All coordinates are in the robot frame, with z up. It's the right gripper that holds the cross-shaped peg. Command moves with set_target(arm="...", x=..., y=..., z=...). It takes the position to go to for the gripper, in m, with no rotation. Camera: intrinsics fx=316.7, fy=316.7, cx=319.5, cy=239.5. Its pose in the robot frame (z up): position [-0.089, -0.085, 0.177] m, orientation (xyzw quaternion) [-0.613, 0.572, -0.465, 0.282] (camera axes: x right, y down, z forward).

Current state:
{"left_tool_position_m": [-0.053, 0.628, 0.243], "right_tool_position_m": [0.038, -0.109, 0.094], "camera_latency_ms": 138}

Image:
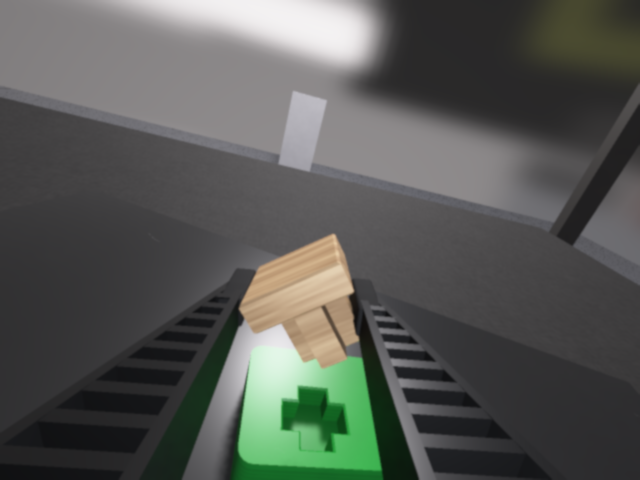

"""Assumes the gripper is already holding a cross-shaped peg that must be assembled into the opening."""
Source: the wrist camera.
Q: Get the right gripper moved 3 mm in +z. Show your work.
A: Now at [0.038, -0.109, 0.094]
Move by [0.000, 0.000, 0.003]
x: 0.038 + 0.000 = 0.038
y: -0.109 + 0.000 = -0.109
z: 0.094 + 0.003 = 0.097
Final answer: set_target(arm="right", x=0.038, y=-0.109, z=0.097)

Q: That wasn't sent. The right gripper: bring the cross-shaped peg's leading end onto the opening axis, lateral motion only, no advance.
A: set_target(arm="right", x=0.036, y=-0.112, z=0.094)
